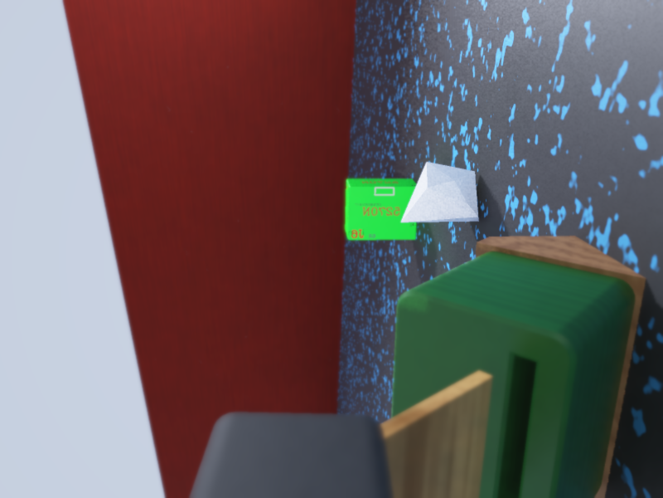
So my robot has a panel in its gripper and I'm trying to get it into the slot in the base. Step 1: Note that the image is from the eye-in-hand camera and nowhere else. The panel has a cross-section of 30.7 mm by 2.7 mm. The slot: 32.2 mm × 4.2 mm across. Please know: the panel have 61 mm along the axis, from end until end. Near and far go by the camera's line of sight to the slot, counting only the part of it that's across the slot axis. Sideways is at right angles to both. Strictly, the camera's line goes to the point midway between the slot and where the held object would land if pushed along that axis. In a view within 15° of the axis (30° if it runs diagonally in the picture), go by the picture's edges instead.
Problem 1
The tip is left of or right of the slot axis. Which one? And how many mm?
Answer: 2.9 mm left

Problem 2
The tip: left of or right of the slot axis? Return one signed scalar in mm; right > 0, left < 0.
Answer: -2.9

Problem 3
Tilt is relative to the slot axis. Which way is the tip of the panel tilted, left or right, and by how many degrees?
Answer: Right, 6 degrees

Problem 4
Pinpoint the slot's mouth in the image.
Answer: (514, 436)

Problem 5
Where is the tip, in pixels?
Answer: (478, 449)

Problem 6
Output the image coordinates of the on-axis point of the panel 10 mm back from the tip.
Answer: (444, 472)

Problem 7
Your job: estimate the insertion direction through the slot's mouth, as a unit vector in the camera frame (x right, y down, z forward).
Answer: [0.65, -0.23, 0.73]

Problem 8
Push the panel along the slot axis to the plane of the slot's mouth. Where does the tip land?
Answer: (498, 429)
